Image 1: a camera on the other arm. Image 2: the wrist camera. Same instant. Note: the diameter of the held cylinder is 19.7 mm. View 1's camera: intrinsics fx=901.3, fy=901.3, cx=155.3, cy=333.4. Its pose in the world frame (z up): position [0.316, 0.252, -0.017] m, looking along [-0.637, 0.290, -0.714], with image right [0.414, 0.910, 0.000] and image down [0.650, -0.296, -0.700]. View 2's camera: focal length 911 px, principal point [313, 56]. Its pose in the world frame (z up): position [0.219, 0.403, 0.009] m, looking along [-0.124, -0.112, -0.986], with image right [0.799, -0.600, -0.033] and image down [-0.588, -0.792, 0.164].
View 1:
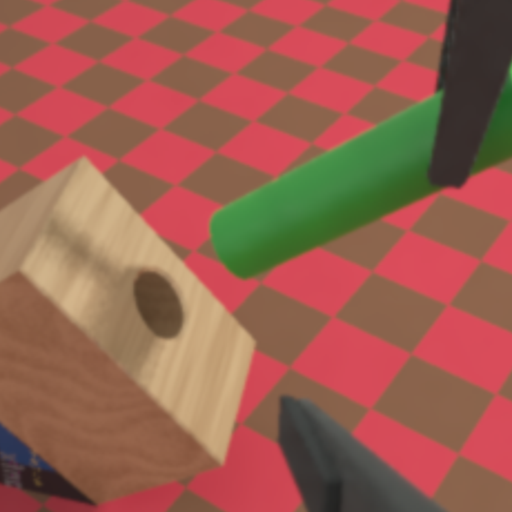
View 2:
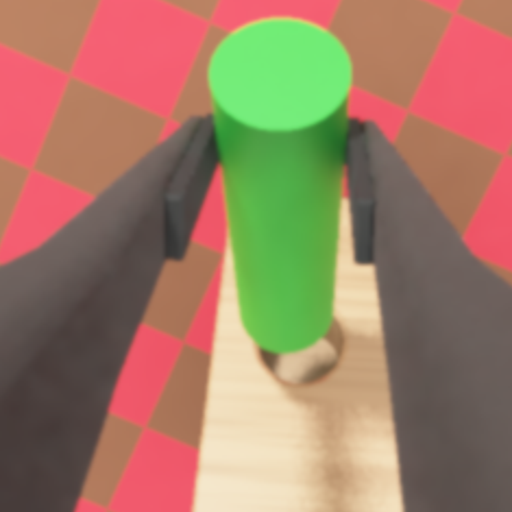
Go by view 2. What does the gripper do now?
Shift the held cylinder 3.0 mm to the right and 4.9 mm further from the camera. Then push it straight in.
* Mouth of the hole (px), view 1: [162, 303]
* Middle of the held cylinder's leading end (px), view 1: [234, 244]
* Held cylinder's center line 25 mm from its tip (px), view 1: [314, 204]
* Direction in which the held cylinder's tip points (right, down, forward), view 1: [-0.72, 0.33, 0.61]
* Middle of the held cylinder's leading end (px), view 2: [286, 306]
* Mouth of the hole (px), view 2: [300, 338]
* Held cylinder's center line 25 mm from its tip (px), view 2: [285, 250]
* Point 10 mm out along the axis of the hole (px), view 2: [300, 321]
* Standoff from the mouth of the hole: 29.1 mm
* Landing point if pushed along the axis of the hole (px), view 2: [287, 359]
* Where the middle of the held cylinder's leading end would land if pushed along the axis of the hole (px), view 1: [152, 284]
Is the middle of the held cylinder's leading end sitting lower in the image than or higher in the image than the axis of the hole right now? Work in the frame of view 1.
Higher
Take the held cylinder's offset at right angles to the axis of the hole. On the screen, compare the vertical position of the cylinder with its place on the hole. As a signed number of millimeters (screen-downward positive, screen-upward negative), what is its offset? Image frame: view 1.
-5.7 mm
